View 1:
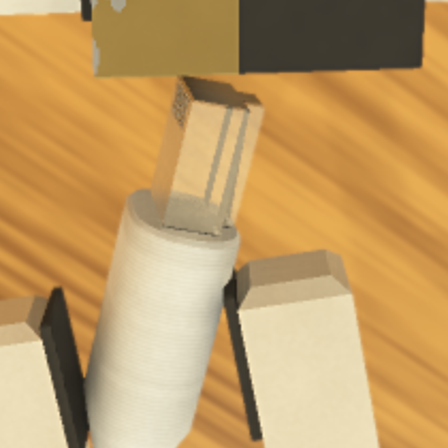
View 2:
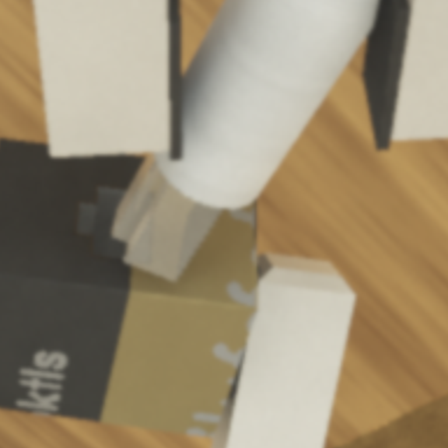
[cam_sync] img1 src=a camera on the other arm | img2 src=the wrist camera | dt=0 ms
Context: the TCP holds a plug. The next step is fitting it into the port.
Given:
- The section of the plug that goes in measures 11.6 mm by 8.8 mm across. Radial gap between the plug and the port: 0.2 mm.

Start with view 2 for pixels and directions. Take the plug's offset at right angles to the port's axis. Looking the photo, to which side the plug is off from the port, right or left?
Right
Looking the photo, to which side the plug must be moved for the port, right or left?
Left
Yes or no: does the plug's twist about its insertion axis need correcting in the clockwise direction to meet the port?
No
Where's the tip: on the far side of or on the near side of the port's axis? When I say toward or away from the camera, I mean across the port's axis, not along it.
near side
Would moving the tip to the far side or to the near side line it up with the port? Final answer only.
far side
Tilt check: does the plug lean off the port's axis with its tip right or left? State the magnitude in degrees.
13° left
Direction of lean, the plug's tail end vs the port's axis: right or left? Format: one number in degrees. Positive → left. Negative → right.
-13
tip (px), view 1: (213, 91)
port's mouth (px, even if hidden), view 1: (243, 54)
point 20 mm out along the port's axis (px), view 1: (243, 218)
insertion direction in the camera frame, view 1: [-0.06, -0.96, -0.28]
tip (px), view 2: (155, 239)
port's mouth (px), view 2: (122, 223)
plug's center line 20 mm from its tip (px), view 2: (226, 124)
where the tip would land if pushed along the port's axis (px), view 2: (151, 257)
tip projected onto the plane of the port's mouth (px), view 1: (213, 64)
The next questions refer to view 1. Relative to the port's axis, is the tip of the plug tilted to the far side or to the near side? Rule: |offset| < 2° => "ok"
ok
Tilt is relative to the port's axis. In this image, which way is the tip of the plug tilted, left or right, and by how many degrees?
Right, 14 degrees
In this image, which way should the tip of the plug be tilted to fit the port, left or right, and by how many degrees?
Left, 14 degrees
